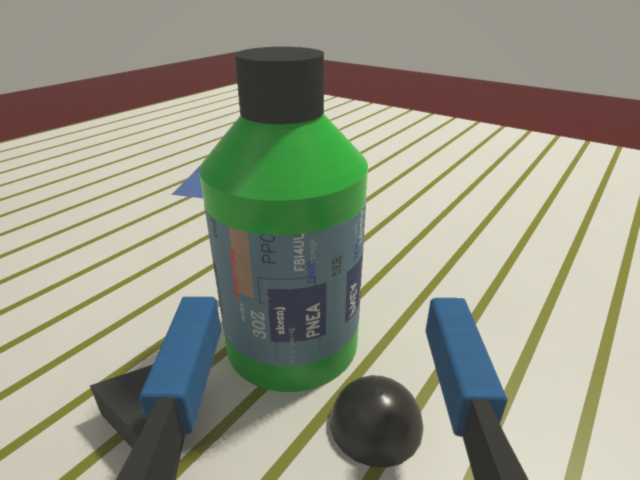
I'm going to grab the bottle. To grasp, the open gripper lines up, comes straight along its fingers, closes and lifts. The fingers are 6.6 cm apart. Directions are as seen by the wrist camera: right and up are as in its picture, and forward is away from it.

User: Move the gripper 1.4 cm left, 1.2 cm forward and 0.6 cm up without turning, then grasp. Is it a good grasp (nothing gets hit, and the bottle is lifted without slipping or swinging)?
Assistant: No

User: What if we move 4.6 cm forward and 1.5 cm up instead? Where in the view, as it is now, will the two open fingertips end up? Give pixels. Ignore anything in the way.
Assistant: (243, 261) and (400, 262)

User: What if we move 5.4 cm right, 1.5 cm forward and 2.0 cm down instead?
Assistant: (381, 363) and (570, 365)

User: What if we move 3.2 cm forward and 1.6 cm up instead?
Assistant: (238, 260) and (407, 261)
